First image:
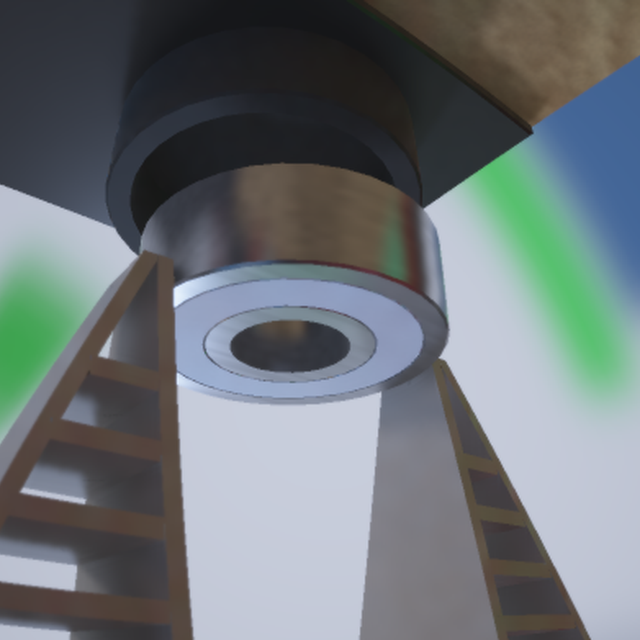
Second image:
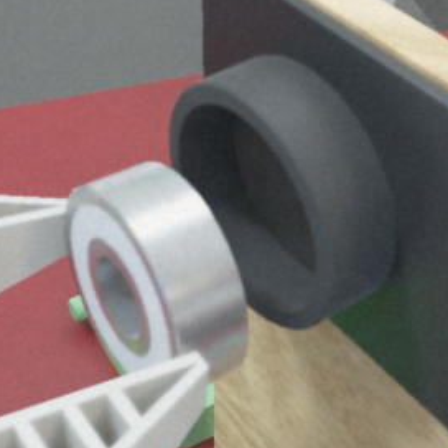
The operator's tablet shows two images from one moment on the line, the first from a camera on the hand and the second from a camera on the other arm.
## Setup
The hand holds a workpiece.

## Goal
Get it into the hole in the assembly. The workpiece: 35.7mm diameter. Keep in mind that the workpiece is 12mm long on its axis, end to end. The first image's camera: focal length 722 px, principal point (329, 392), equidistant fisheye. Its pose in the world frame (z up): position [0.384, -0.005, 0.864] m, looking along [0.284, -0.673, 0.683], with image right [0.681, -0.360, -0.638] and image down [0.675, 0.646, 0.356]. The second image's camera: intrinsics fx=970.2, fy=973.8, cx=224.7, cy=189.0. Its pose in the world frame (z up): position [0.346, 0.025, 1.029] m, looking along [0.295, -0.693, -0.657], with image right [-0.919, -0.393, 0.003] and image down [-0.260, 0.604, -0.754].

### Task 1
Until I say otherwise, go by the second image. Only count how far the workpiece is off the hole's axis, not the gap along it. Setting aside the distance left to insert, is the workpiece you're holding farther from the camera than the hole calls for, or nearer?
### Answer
Farther
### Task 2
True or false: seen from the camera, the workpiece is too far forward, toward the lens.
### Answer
False
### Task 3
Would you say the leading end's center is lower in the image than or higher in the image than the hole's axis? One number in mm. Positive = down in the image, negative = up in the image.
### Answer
4.0
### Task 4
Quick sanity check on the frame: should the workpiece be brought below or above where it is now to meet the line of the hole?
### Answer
Above
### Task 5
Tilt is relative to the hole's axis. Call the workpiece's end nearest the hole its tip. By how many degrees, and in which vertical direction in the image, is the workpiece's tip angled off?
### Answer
4° down
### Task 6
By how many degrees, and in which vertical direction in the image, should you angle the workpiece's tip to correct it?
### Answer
4° up
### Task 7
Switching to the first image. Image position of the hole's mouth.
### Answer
(263, 211)
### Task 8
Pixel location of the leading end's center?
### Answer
(290, 259)
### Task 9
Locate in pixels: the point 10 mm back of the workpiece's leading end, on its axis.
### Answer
(290, 334)
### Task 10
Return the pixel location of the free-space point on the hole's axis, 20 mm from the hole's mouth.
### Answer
(260, 339)
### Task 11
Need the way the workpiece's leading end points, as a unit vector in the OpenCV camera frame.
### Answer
[-0.02, -0.93, 0.38]
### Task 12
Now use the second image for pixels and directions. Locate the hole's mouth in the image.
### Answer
(242, 210)
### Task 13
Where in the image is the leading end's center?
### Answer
(182, 269)
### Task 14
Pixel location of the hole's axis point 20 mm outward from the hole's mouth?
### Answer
(136, 263)
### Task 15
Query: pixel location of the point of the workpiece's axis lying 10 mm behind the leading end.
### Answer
(127, 293)
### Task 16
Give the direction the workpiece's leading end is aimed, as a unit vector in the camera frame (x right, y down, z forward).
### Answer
[0.82, -0.33, 0.46]
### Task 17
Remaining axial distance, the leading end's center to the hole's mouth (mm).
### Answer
11.8 mm
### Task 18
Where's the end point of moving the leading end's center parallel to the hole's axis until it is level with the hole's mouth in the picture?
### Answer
(242, 238)
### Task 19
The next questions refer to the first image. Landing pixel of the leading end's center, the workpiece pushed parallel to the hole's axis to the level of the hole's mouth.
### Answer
(290, 186)
